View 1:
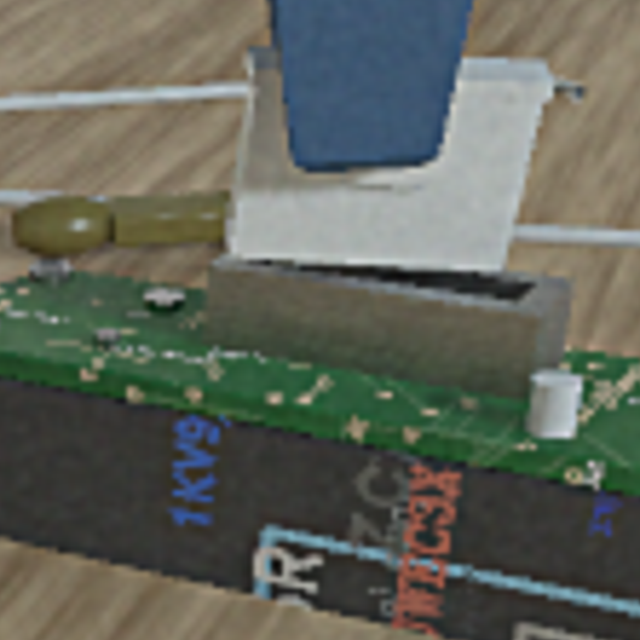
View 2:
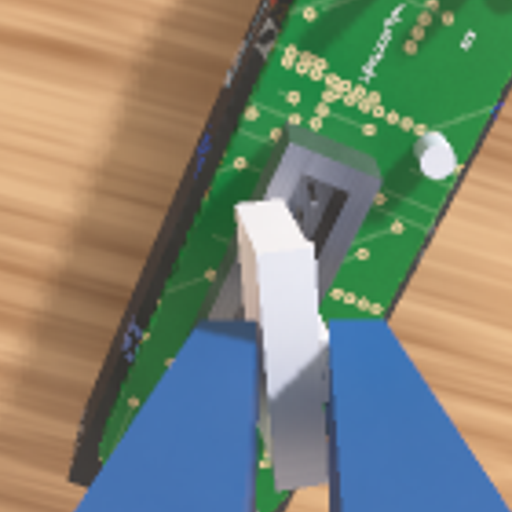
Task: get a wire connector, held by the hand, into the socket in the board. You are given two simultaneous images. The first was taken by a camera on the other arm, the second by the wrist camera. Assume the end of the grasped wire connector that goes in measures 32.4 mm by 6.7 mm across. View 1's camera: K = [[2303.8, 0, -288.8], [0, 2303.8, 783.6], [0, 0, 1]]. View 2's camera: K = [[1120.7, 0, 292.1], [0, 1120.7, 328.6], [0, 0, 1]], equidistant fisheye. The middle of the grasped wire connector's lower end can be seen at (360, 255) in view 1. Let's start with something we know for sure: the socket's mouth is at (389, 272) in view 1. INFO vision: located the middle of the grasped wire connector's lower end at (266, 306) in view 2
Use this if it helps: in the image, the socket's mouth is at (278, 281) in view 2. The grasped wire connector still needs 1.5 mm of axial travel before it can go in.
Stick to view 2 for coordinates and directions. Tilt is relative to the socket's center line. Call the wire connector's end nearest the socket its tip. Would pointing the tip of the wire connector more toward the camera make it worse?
No
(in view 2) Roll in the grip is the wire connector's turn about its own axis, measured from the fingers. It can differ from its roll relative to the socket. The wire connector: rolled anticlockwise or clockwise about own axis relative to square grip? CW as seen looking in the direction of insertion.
Anticlockwise
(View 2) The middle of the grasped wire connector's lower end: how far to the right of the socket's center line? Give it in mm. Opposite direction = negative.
-2
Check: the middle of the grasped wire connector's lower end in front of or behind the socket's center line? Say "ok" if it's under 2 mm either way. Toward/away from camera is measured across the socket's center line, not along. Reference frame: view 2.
Behind
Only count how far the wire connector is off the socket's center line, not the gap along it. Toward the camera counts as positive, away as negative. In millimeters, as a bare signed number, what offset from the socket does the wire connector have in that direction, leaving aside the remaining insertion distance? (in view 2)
-3
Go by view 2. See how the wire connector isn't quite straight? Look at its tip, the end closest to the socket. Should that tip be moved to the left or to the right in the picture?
Right
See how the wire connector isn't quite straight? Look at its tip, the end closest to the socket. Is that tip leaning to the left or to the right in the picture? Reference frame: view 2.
Left
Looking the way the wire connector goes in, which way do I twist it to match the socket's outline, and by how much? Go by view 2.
Clockwise, 28°
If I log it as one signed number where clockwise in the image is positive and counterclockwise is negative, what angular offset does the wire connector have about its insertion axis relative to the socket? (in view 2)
-28°
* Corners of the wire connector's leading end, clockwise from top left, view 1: (223, 235), (491, 250), (501, 274), (228, 259)
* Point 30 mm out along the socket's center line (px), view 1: (419, 16)
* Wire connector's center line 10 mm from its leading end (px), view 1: (376, 176)
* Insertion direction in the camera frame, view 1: [0.03, 0.86, 0.51]
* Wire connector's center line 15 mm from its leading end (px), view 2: (283, 348)
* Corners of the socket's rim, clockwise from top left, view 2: (302, 173), (350, 193), (257, 380), (211, 364)
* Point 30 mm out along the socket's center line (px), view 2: (288, 384)
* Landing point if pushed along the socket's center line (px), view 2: (266, 302)
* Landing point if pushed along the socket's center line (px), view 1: (359, 267)
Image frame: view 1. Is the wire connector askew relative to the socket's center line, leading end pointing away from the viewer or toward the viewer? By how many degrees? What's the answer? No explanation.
6° away
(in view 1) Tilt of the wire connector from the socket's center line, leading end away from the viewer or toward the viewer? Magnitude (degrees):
6° away
